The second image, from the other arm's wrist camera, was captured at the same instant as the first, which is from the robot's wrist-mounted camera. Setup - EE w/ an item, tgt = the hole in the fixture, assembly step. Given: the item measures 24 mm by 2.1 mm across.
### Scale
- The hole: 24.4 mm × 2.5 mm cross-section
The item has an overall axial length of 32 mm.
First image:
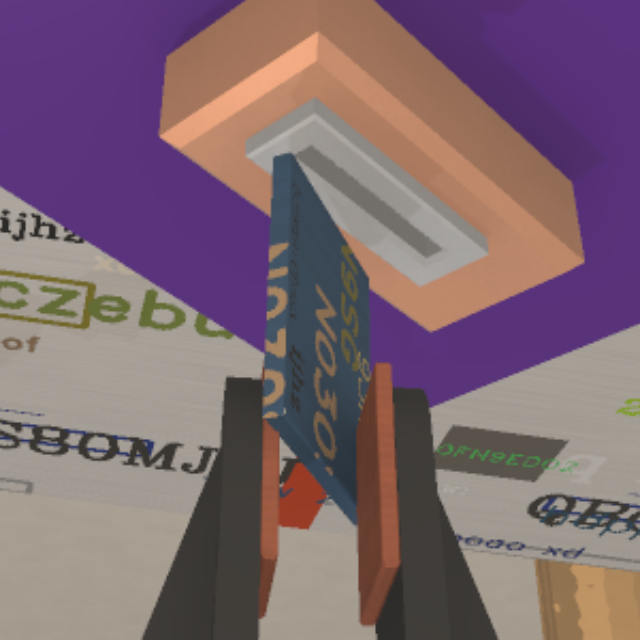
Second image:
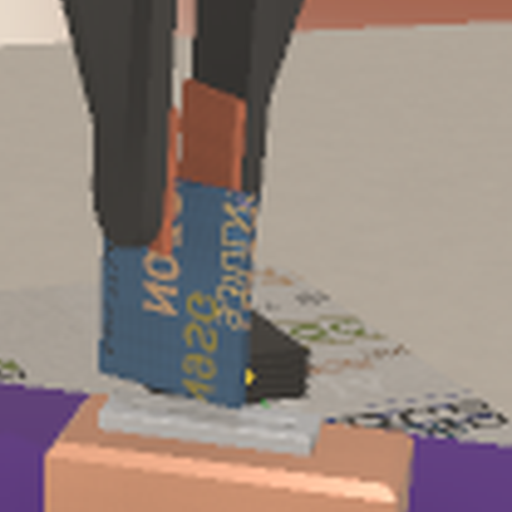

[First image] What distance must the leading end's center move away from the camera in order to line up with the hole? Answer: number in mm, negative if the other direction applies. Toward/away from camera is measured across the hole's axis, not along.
3
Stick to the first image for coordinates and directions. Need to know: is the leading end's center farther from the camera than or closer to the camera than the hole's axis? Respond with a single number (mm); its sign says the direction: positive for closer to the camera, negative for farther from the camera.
3
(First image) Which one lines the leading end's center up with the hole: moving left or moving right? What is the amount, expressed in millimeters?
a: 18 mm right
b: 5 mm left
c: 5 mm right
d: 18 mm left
c
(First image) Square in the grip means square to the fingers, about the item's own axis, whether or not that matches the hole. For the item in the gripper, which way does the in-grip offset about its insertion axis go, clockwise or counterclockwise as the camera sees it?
counterclockwise
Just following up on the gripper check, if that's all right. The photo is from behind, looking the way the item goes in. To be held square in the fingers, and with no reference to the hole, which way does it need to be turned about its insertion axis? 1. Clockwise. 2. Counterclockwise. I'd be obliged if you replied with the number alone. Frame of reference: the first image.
1
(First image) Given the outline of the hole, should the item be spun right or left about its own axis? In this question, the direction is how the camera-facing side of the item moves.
left
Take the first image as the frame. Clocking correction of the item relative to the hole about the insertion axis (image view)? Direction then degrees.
CCW 19 deg
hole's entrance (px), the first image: x=371, y=209
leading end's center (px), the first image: x=323, y=219
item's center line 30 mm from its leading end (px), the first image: x=321, y=456
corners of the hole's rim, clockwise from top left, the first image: x=293, y=160, x=311, y=150, x=443, y=254, x=426, y=262
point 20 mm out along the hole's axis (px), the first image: x=377, y=354
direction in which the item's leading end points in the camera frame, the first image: [0.08, -0.81, 0.58]
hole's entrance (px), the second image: x=210, y=412
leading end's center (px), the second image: x=170, y=389
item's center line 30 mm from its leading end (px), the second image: x=179, y=194
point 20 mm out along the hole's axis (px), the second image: x=217, y=285
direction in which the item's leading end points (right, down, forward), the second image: [-0.03, 0.92, 0.39]
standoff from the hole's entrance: 4 mm
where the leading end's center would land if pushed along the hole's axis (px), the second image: x=169, y=413
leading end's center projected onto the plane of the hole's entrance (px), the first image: x=323, y=193
